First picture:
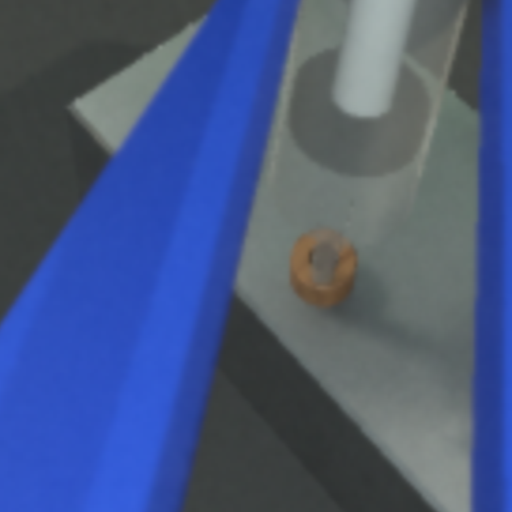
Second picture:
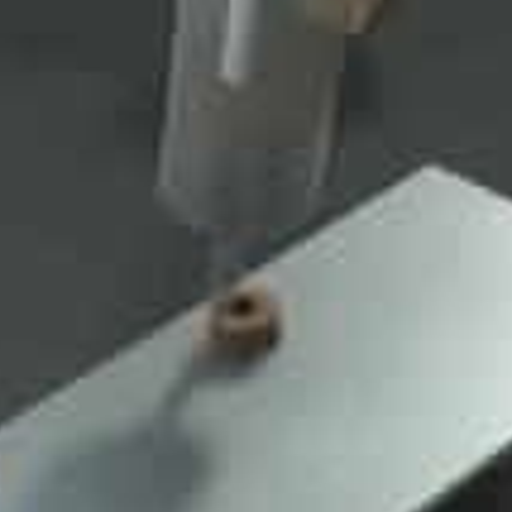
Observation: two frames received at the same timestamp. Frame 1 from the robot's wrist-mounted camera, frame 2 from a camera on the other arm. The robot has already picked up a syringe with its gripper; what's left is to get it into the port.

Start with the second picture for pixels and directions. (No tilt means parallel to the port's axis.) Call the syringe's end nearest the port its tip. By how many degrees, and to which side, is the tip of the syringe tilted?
9.2° to the left
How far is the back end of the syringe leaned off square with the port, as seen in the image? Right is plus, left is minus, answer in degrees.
9.2°
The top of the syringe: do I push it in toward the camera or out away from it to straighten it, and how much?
Out away from the camera, 5.4 degrees
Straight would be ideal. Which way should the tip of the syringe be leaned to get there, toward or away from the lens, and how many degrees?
Toward the lens, 5.4°
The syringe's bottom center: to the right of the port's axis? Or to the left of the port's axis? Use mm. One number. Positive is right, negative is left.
-3.3
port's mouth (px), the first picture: (324, 257)
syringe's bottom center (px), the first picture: (321, 275)
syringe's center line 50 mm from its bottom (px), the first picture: (373, 44)
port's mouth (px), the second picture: (243, 306)
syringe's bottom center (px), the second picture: (221, 303)
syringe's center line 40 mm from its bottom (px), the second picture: (255, 74)
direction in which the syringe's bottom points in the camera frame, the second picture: [-0.08, 0.67, 0.74]
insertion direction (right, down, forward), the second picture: [0.08, 0.74, 0.67]
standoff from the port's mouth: 0.4 mm
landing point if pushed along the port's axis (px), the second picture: (221, 306)
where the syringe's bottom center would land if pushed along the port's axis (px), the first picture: (321, 276)
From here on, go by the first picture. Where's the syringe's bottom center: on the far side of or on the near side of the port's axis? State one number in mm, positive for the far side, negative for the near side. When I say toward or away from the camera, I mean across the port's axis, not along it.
-3.4
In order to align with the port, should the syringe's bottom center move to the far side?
yes
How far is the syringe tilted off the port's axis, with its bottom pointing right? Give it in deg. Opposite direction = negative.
-4.3
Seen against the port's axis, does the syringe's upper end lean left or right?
right
